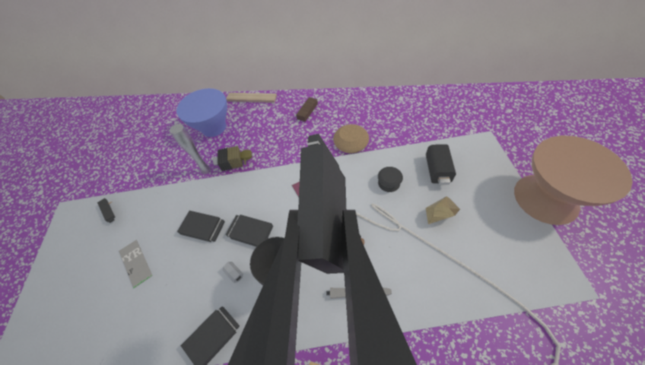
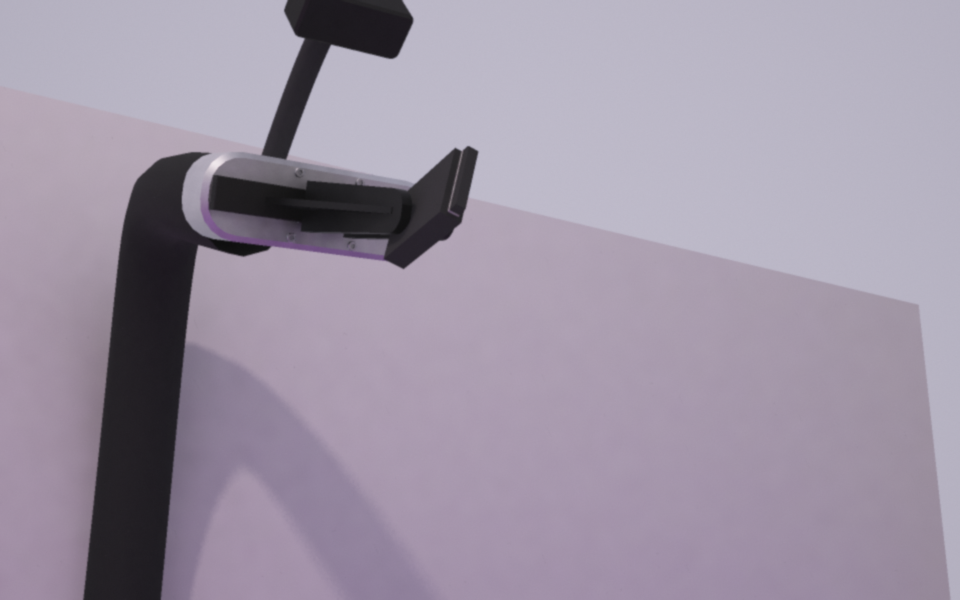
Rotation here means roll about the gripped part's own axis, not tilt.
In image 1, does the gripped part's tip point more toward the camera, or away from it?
away
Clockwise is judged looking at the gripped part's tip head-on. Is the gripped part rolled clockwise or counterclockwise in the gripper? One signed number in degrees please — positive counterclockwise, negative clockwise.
-20.4
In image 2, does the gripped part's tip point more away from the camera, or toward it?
toward
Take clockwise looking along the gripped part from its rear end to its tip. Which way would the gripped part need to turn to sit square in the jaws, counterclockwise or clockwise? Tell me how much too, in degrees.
clockwise, 20.4°
